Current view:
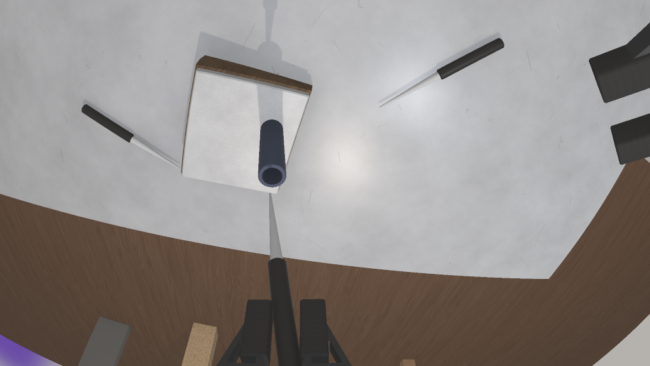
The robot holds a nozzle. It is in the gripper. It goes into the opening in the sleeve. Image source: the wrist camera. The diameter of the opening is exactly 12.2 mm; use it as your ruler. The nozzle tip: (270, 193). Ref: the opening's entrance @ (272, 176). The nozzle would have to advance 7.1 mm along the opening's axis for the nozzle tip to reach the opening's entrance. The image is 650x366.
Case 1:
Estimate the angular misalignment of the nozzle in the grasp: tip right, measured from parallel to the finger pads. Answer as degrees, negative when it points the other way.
-8

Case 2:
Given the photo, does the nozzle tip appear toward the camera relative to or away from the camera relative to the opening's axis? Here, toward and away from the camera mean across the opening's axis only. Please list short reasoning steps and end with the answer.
Tip at (270, 193), opening at (272, 176)
Gap along the axis ≈ 7.1 mm
Pushed straight in, it lands at (269, 186)
Its miss has a component of 9.8 px away from the camera
Scale that way ≈ 1.36 px/mm
Offset = 9.8 / 1.36 = 7.2 mm
Answer: Away

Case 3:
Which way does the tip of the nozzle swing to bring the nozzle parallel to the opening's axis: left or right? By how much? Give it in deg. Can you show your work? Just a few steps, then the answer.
Tip at (270, 193)
50 mm back along its center line: (276, 257)
If it were straight, that would be at (271, 259)
The difference has a component of 4.9 px right
At about 2.12 px/mm, that's 4.9 / 2.12 = 2.3 mm
Its back end leans asin(2.3 / 50) = 3° that way, so its tip points left
Answer: Right, 3°

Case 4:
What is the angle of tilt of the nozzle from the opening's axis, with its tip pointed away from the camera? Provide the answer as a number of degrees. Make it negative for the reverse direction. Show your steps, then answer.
If it were straight, the nozzle would be seen about 38° from end-on
It's seen about 37° from end-on
Its back end leans 38 - 37 = 1° toward the camera, so its tip points away from the camera
Answer: +1

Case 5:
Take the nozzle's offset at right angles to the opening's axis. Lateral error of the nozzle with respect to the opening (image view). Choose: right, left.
Left

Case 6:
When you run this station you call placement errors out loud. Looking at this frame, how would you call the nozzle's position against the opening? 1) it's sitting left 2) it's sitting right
1

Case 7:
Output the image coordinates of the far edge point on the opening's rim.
(272, 184)

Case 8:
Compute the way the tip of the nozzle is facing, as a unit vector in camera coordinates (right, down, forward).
[-0.18, -0.58, 0.80]

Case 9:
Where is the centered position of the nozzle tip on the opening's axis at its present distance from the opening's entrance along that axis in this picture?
(272, 183)

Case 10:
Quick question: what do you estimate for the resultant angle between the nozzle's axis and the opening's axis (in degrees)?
3°
